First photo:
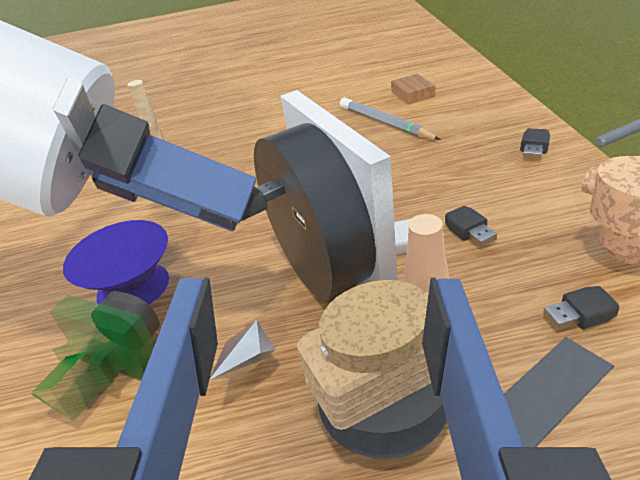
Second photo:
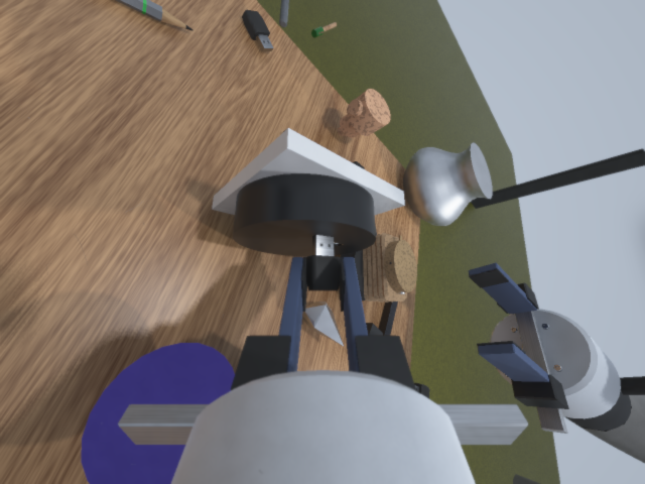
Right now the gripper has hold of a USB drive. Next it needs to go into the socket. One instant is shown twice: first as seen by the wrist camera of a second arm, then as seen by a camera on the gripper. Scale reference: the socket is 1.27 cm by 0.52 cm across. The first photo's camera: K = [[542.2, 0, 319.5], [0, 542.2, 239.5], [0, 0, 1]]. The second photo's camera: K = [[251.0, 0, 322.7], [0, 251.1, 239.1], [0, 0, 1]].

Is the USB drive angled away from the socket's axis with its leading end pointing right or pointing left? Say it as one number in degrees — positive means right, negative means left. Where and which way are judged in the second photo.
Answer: 0
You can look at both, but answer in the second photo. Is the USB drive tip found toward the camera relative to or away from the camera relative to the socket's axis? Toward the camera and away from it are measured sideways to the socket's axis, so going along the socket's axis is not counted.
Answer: Toward
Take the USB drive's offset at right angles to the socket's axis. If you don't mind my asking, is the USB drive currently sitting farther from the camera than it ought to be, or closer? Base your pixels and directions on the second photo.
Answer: closer
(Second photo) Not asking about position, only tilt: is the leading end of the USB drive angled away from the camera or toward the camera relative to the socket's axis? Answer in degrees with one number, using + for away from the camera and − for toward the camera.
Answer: -4
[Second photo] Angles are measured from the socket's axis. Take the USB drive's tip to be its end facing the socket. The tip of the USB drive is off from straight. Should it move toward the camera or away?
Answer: away
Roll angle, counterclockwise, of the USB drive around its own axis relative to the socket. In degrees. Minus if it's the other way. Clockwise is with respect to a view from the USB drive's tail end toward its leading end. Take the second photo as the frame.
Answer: 10
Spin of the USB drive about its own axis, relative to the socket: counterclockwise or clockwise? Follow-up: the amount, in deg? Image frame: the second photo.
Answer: Counterclockwise, 10°
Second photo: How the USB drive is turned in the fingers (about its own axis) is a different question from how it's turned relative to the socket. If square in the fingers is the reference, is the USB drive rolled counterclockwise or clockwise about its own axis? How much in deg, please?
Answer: Clockwise, 31°
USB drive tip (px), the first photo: (280, 186)
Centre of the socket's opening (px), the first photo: (299, 218)
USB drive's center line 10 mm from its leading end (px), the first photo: (262, 194)
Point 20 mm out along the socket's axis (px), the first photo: (262, 233)
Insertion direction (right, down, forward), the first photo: [0.88, -0.38, 0.29]
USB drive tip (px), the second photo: (323, 236)
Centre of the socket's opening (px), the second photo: (333, 243)
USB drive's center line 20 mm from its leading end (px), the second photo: (323, 270)
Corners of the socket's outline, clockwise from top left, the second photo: (323, 242), (328, 241), (342, 244), (337, 245)
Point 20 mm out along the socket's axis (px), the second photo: (333, 274)
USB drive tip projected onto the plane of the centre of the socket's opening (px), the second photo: (323, 235)
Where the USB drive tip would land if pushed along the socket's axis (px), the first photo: (280, 185)
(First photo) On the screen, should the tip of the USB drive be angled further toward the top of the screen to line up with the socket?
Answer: No
